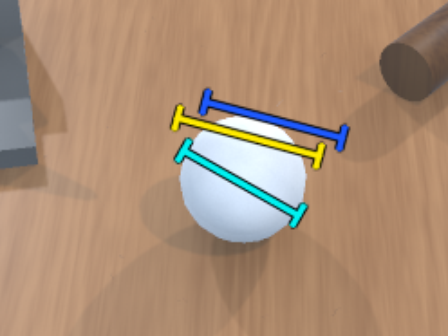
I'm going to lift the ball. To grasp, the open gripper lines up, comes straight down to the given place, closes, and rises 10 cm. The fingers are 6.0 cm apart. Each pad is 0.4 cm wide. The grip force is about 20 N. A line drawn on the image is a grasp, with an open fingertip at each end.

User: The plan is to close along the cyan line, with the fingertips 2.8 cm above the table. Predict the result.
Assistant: It's held firmly, and lifts cleanly.
